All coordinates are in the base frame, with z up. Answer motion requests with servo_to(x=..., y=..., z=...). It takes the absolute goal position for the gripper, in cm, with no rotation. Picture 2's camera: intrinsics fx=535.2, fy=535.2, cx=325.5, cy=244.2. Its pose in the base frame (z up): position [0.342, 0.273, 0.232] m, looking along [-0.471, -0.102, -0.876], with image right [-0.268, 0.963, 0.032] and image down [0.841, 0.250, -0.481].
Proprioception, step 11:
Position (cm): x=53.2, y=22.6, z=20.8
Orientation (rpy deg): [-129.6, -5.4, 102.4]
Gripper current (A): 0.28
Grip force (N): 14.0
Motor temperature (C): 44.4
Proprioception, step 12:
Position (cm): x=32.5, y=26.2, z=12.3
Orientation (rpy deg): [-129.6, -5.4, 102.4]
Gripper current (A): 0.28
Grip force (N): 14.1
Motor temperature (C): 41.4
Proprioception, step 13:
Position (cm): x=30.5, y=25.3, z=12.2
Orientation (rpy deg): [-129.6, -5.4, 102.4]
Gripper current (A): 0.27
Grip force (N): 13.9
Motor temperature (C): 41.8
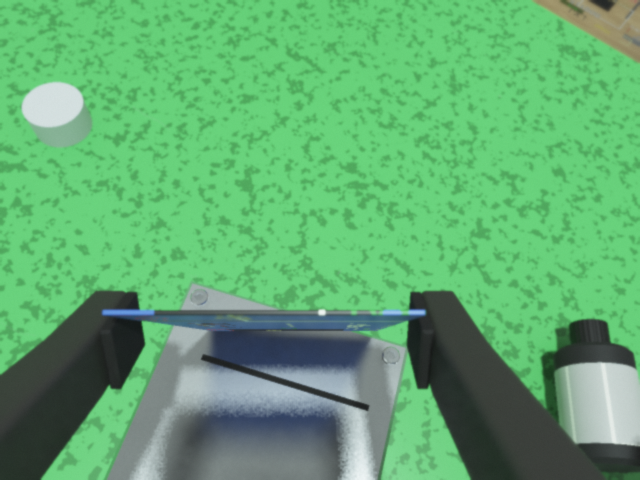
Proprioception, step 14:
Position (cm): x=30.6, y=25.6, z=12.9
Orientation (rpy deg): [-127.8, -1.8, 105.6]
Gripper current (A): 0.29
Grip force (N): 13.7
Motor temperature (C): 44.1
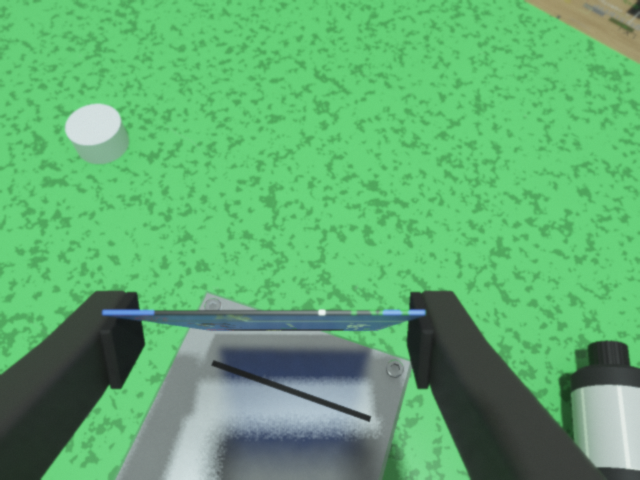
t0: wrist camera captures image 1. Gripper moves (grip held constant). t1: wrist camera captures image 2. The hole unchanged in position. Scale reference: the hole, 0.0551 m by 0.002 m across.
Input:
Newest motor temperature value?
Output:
44.1 C
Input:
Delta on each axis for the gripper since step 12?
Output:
x=-1.9, y=-0.6, z=0.6
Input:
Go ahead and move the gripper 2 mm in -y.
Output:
servo_to(x=30.6, y=25.4, z=12.9)
